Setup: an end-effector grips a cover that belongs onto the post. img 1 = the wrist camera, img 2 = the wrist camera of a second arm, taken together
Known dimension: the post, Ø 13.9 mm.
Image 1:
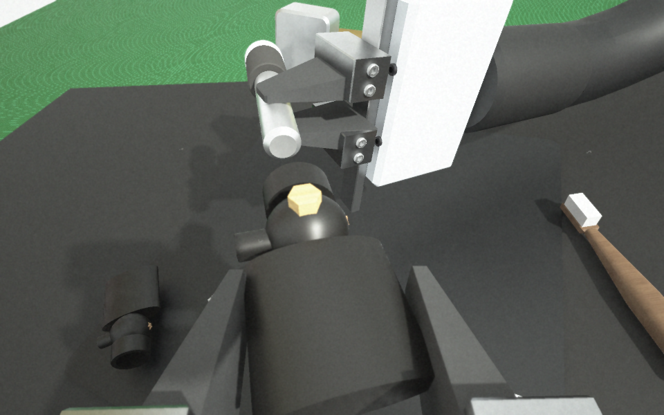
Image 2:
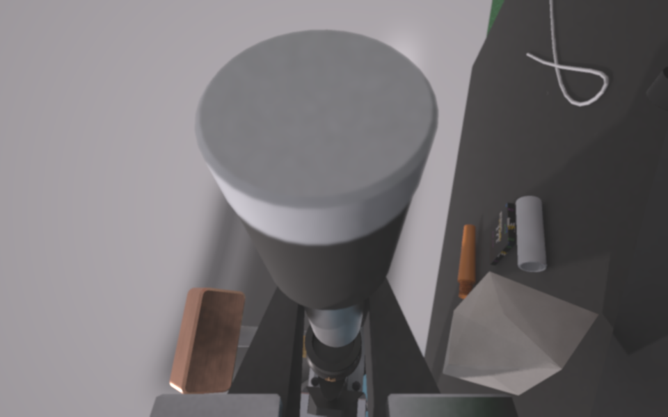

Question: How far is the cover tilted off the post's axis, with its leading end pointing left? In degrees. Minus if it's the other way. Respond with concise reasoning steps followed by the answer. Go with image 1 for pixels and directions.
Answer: Leading end at [295, 188]
50 mm back along its center line: [336, 343]
If it were straight, that would be at [332, 346]
The difference has a component of 4.7 px right
At about 4.96 px/mm, that's 4.7 / 4.96 = 0.9 mm
Its back end leans asin(0.9 / 50) = 1° that way, so its leading end points left
So: 1
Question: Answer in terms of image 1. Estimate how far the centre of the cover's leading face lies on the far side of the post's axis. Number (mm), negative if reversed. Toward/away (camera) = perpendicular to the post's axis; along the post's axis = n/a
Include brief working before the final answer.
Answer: Leading end at [295, 188], post at [283, 146]
Gap along the axis ≈ 25.9 mm
Pushed straight on, it lands at [285, 142]
Its miss has a component of 3.6 px closer to the camera
Scale that way ≈ 2.38 px/mm
Offset = 3.6 / 2.38 = 1.5 mm
So: -1.5
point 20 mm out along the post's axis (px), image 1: [290, 181]
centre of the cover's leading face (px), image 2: [333, 340]
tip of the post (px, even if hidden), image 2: [336, 322]
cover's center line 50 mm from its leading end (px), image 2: [334, 360]
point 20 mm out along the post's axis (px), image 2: [337, 335]
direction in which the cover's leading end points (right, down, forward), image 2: [-0.01, -0.51, -0.86]
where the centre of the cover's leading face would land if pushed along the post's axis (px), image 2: [330, 325]
